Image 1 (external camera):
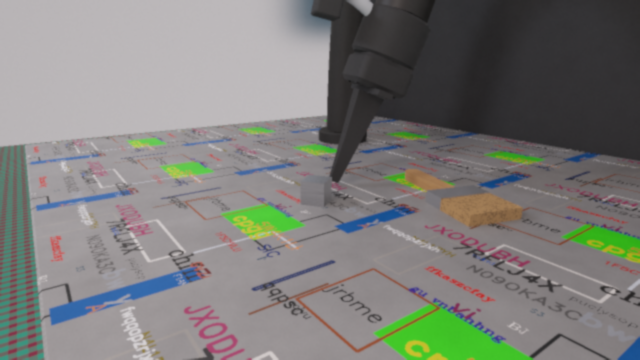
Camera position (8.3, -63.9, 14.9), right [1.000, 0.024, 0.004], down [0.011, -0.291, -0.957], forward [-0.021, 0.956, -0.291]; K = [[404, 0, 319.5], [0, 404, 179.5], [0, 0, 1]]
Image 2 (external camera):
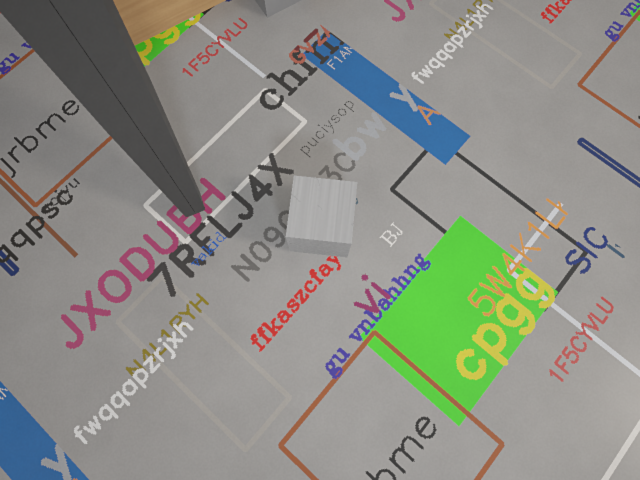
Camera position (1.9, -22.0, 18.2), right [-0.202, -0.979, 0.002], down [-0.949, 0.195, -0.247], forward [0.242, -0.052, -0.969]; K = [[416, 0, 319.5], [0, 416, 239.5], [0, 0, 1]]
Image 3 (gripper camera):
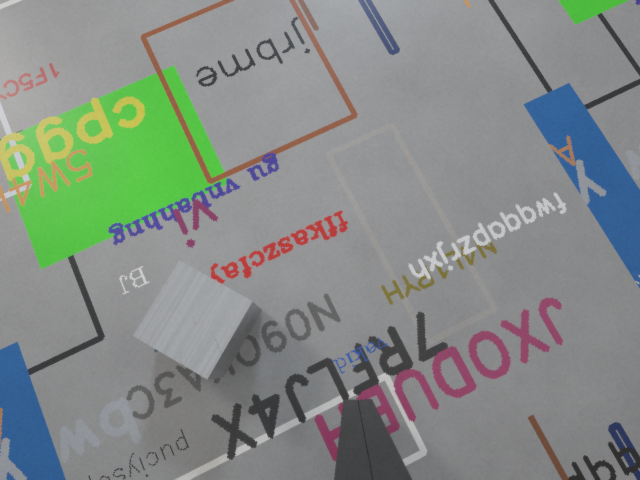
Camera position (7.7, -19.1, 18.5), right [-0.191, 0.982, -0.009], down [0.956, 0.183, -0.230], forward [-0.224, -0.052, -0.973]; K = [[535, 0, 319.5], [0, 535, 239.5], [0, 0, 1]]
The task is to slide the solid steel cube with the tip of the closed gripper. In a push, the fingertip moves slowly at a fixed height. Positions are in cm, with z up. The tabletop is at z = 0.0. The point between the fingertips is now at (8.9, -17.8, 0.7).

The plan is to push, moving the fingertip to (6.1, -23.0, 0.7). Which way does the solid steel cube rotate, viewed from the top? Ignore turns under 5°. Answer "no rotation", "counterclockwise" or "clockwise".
counterclockwise

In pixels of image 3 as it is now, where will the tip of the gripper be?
(220, 294)
